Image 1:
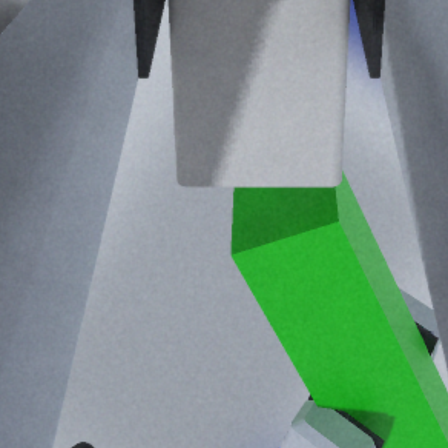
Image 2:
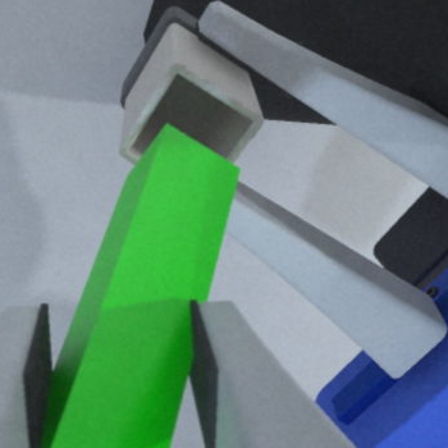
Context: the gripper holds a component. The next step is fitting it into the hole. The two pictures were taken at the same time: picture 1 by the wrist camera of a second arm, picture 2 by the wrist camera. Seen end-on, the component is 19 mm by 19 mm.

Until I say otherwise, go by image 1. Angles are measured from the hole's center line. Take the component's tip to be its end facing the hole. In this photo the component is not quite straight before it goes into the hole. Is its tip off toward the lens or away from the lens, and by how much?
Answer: Toward the lens, 2°
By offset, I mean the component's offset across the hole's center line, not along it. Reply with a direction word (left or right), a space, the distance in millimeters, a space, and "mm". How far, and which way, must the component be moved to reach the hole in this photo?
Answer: left 4 mm
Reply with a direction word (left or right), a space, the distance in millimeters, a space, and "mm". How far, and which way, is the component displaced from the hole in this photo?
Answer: right 4 mm
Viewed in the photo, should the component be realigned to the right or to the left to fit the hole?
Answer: Left
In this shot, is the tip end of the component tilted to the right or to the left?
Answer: It's tilted to the left.
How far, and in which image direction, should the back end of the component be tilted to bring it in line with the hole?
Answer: 23° to the left
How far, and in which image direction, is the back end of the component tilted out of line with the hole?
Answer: 23° to the right
